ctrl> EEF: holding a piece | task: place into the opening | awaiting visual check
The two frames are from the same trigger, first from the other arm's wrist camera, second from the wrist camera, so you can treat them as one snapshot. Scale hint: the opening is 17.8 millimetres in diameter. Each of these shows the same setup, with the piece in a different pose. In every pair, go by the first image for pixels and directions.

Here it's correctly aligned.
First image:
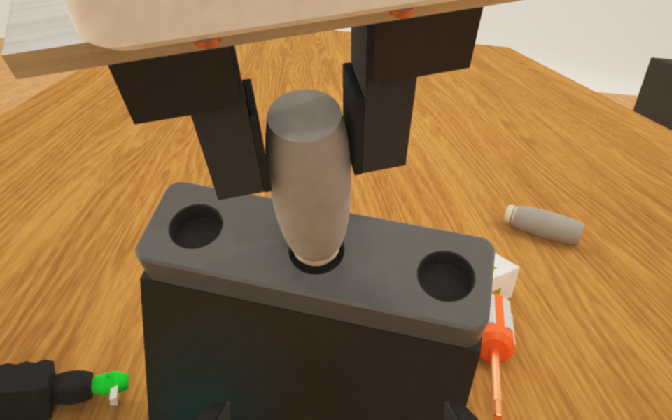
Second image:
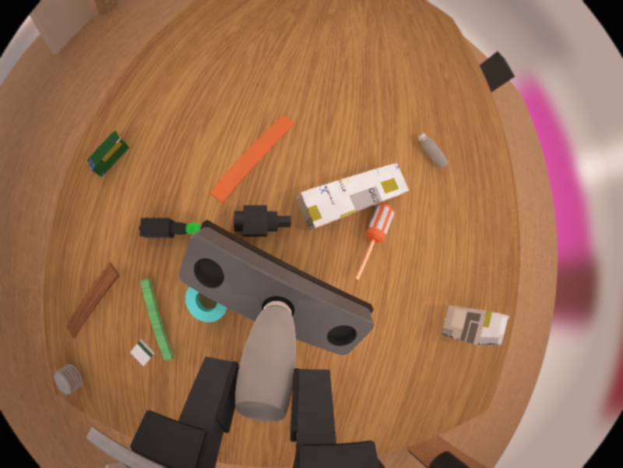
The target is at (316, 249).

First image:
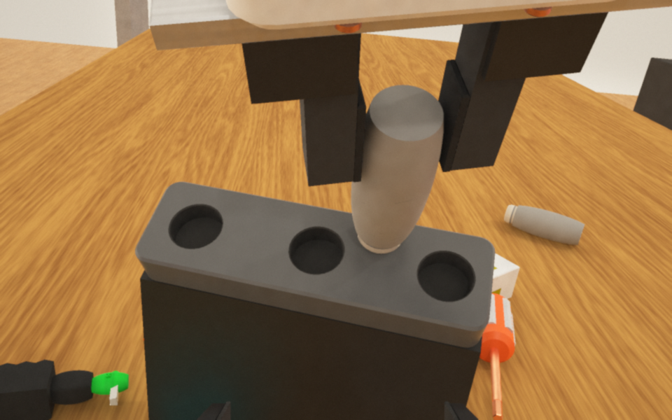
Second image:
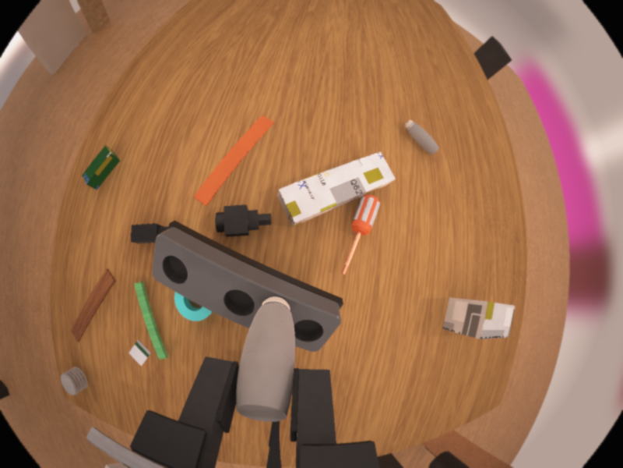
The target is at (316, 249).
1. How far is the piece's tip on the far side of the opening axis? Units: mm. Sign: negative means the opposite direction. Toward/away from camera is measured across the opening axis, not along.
+5.1
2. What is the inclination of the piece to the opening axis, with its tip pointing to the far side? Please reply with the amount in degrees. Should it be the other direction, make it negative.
+3.6
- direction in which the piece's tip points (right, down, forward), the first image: [-0.04, 0.52, 0.85]

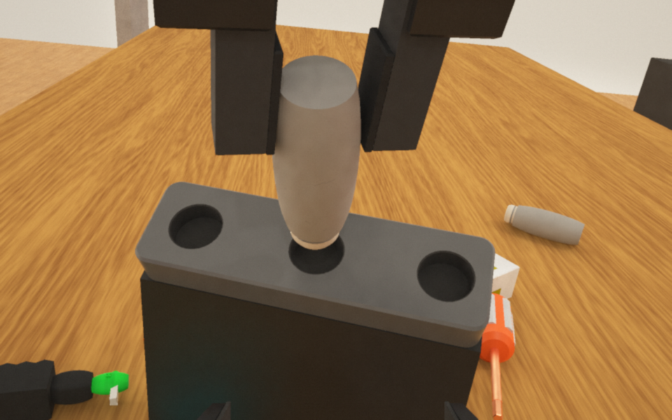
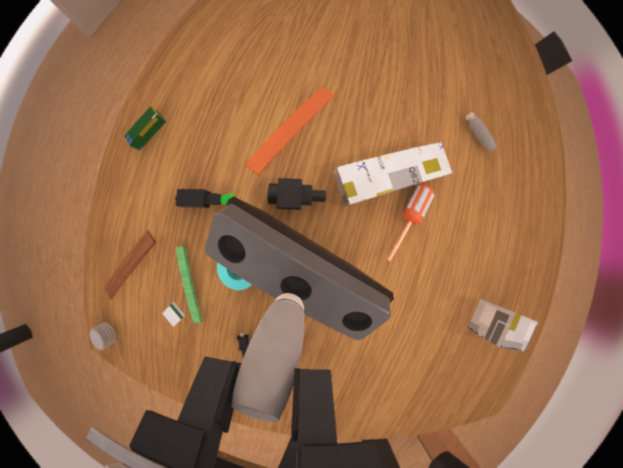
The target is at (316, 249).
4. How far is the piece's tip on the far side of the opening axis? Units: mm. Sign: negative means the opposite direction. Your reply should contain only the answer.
0.0
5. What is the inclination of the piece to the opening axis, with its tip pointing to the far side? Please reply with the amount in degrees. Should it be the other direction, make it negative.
0.0
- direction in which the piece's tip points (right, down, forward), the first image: [-0.04, 0.58, 0.81]

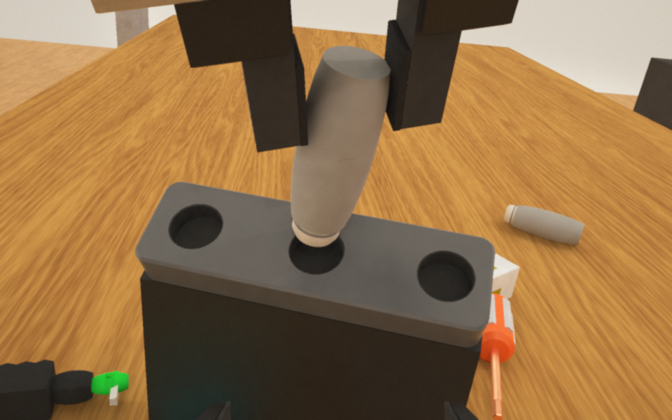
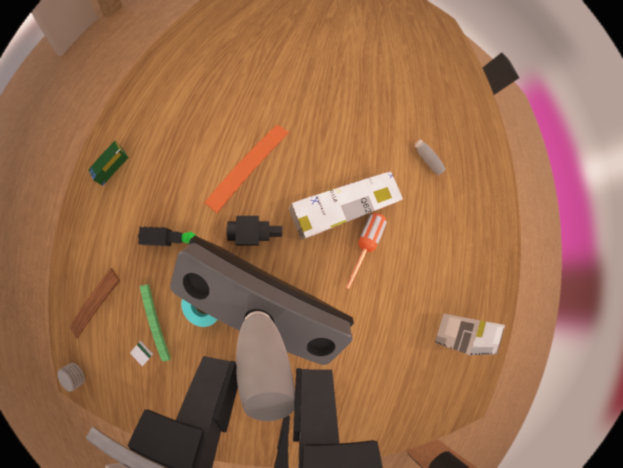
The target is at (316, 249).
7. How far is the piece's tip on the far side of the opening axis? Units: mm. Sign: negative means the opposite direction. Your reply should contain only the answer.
+3.9
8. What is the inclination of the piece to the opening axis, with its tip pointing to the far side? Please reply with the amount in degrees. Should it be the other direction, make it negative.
-12.6
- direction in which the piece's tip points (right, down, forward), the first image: [-0.20, 0.74, 0.64]

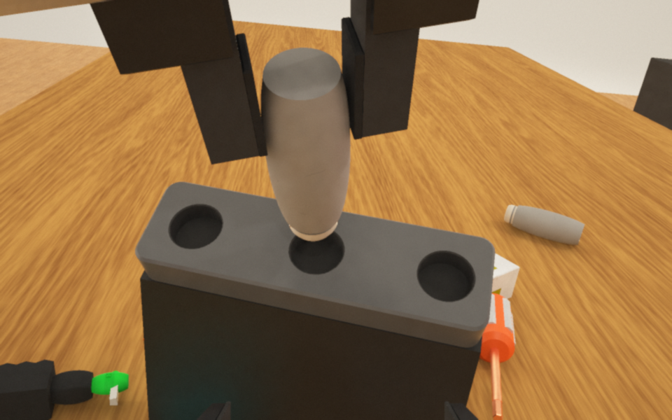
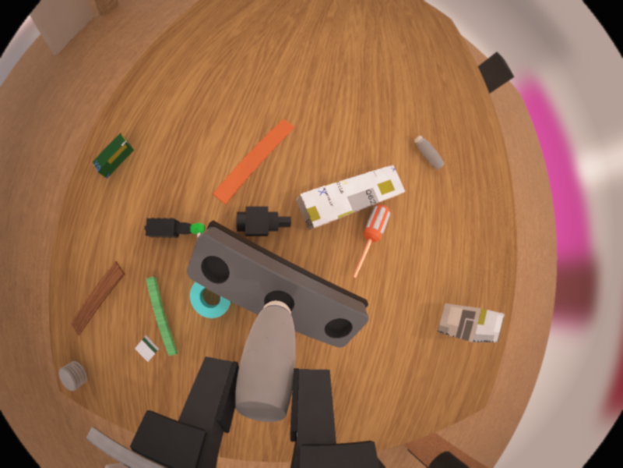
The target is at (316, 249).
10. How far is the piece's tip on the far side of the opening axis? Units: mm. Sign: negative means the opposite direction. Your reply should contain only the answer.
+3.2
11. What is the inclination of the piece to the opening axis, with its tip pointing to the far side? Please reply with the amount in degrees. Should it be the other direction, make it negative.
0.0
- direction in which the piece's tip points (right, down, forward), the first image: [0.01, 0.58, 0.82]
